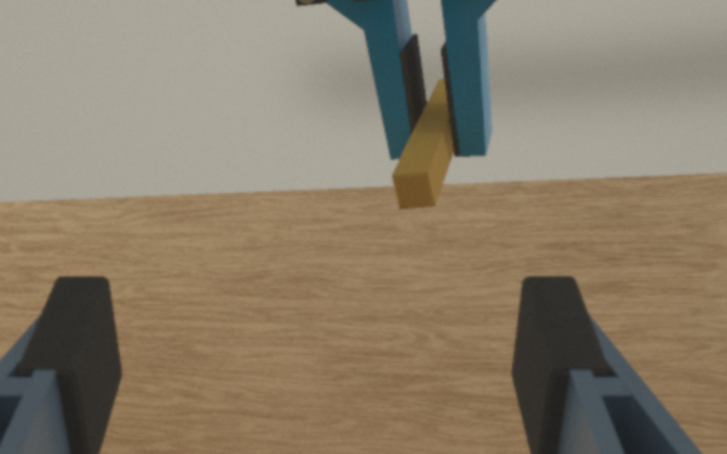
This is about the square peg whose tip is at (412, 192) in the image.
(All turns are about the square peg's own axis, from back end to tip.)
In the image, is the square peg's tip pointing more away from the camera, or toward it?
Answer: Toward

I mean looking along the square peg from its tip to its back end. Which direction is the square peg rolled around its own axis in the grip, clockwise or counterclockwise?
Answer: Counterclockwise

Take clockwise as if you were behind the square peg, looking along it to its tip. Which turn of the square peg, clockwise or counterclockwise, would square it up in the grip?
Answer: Counterclockwise
